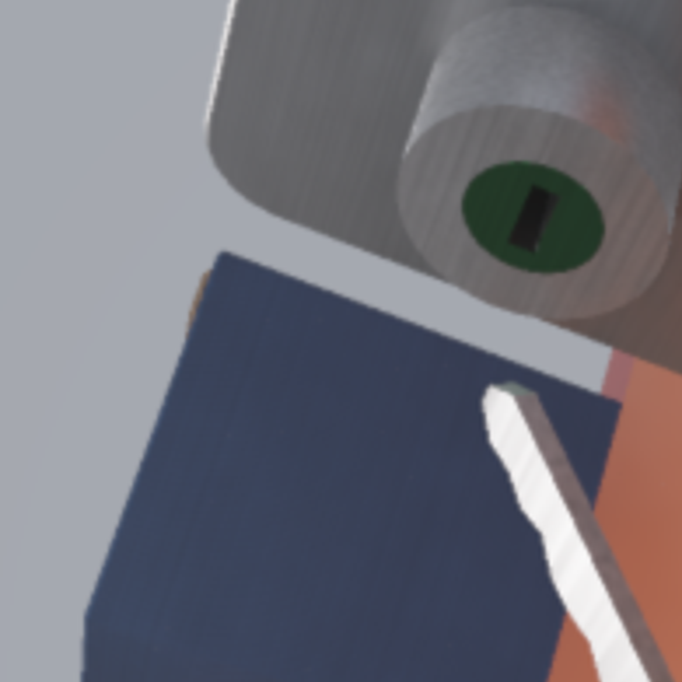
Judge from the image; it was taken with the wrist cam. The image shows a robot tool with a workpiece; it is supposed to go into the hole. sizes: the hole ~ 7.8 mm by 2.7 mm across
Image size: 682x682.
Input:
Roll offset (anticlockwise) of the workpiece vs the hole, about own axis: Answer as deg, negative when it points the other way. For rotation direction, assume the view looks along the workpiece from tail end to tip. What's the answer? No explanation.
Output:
1
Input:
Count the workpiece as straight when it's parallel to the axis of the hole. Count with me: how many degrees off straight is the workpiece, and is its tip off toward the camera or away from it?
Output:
4 degrees, toward the camera.
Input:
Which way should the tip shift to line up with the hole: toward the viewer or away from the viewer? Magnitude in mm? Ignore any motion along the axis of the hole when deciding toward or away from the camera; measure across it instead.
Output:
Toward, 0.4 mm
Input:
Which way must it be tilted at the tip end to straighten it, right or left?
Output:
right
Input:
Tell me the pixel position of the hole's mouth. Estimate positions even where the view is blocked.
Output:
(533, 219)
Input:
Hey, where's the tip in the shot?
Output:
(497, 392)
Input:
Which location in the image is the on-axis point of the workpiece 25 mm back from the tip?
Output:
(615, 639)
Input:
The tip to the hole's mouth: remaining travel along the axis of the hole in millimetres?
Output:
20.9 mm
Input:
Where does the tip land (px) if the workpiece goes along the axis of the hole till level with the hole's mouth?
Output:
(540, 224)
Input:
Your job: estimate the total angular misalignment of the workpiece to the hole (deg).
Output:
34 degrees
